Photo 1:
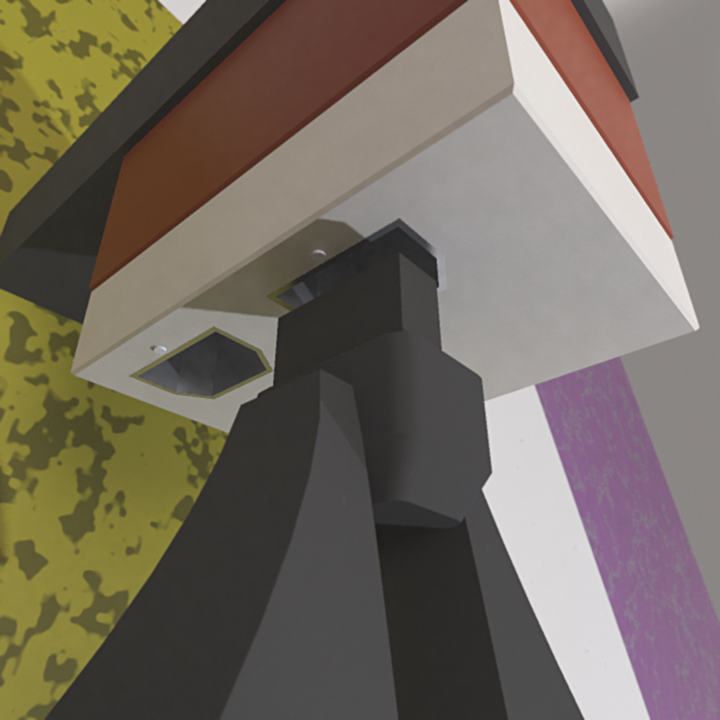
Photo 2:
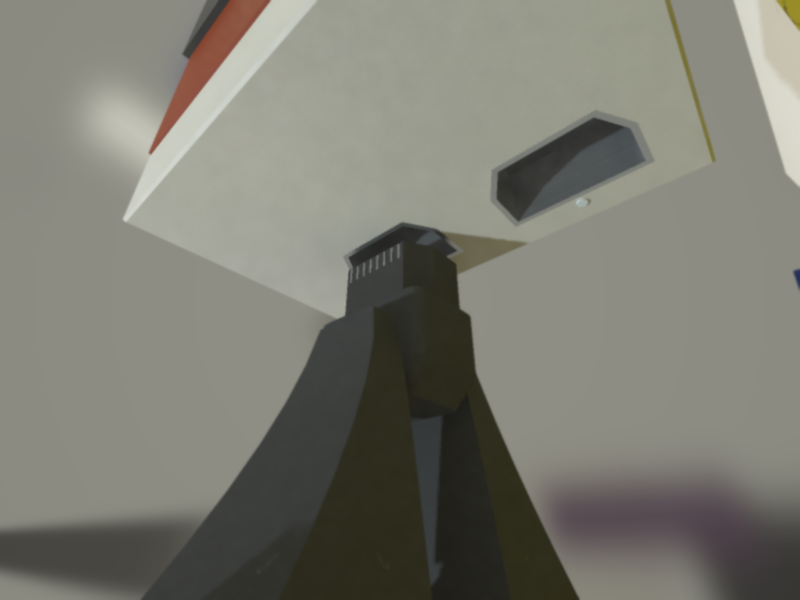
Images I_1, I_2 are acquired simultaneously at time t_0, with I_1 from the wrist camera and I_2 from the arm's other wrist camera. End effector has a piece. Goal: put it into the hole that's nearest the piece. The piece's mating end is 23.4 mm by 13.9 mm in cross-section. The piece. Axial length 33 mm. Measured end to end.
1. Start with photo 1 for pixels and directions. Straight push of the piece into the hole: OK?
Yes. It's lined up and straight, so slide it straight in.
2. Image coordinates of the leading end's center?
[366, 307]
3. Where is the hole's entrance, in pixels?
[365, 287]
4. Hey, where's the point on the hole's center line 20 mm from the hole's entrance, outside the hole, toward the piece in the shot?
[366, 406]
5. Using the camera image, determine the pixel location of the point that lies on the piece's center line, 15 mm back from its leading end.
[366, 397]
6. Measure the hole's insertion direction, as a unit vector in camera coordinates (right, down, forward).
[0.00, -0.87, 0.50]
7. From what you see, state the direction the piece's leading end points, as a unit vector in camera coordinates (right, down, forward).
[0.00, -0.87, 0.50]
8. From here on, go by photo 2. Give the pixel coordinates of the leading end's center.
[395, 269]
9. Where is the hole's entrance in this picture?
[396, 257]
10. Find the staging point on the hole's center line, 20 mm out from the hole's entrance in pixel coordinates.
[395, 335]
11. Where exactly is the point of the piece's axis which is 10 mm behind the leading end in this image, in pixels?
[395, 307]
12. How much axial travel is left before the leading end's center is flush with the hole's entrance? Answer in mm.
4 mm
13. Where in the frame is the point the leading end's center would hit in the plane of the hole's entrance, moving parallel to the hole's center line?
[395, 256]
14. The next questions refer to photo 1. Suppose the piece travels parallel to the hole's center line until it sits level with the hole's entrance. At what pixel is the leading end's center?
[366, 287]
